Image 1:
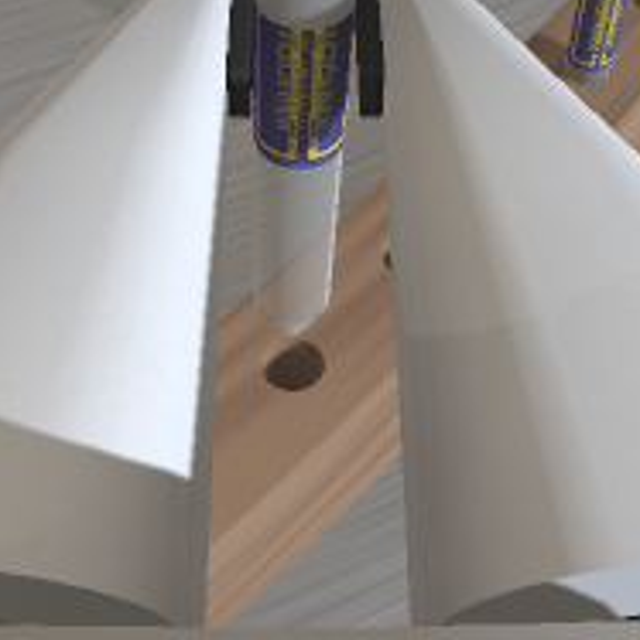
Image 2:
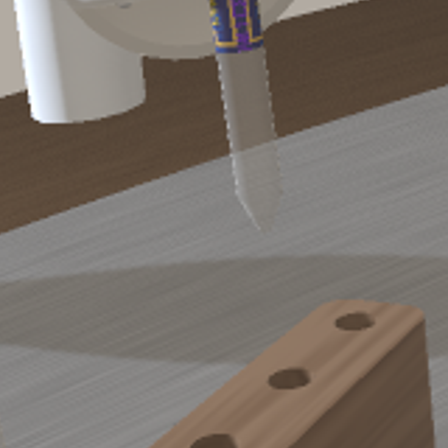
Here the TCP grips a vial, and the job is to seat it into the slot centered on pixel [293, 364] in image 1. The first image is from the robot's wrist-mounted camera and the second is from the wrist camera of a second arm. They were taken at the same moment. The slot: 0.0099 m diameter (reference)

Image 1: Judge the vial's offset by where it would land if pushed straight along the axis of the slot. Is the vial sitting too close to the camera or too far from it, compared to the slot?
Too close

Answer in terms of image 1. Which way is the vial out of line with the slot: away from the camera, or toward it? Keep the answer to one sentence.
It is out of line toward the camera.

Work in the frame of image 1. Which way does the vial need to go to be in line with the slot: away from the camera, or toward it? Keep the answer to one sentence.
It needs to go away from the camera.
